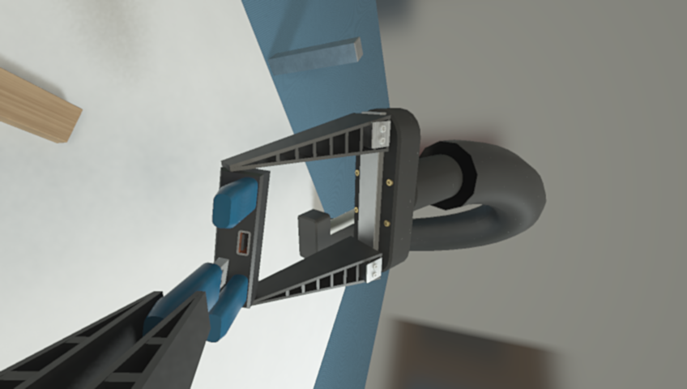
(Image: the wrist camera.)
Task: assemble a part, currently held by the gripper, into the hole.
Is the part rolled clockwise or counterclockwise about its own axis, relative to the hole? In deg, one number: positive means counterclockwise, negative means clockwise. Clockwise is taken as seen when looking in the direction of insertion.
-3

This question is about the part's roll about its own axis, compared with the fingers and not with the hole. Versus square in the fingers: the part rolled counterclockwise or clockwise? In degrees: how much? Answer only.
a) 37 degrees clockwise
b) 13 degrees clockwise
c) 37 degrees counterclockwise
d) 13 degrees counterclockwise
b

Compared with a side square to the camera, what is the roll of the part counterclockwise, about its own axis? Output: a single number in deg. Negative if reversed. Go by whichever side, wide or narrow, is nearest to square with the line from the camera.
+33

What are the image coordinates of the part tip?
(222, 270)

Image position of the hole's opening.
(243, 243)

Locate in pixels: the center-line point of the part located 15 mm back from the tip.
(206, 286)

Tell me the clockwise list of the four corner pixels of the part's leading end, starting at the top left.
(219, 257), (229, 259), (225, 283), (215, 281)

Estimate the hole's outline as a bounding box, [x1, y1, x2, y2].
[238, 232, 249, 254]

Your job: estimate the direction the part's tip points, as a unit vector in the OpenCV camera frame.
[0.02, -0.17, 0.99]

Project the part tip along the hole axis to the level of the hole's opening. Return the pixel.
(243, 246)

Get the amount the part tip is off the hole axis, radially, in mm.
2 mm
